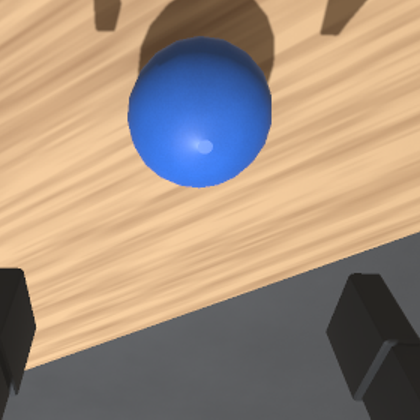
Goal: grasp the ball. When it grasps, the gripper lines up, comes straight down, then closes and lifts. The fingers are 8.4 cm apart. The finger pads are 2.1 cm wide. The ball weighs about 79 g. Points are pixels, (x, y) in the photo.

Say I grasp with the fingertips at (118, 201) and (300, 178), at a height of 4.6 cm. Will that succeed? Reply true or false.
false
